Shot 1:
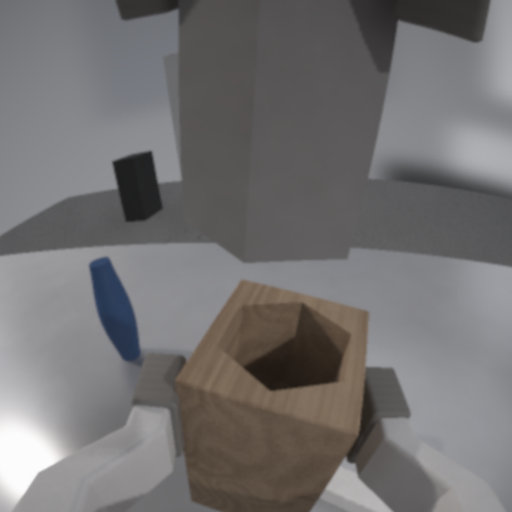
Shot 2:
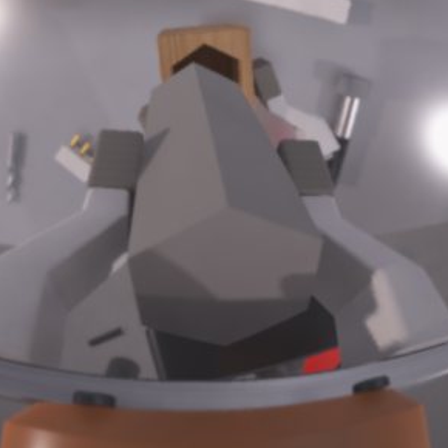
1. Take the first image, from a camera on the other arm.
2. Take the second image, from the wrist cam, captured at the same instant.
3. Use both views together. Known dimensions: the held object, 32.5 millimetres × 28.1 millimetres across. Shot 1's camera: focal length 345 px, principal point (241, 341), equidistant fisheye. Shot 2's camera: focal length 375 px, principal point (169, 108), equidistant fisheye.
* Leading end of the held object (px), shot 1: (275, 216)
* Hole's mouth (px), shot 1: (288, 339)
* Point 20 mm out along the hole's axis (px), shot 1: (303, 263)
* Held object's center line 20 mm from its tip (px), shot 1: (286, 107)
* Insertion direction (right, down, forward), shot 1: [-0.06, 0.74, 0.67]
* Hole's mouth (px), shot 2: (208, 83)
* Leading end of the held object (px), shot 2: (196, 110)
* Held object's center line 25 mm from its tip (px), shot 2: (202, 144)
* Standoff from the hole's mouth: 29.4 mm
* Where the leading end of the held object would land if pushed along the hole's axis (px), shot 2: (193, 91)
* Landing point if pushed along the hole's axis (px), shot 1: (260, 339)
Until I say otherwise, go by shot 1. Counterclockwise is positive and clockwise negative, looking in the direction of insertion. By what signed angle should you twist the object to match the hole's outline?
+2°
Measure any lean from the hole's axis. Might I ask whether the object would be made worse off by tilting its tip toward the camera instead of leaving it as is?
No
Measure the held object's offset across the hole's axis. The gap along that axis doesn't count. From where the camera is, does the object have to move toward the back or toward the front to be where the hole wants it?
back
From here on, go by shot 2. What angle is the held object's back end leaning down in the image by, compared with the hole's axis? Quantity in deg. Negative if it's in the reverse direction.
6
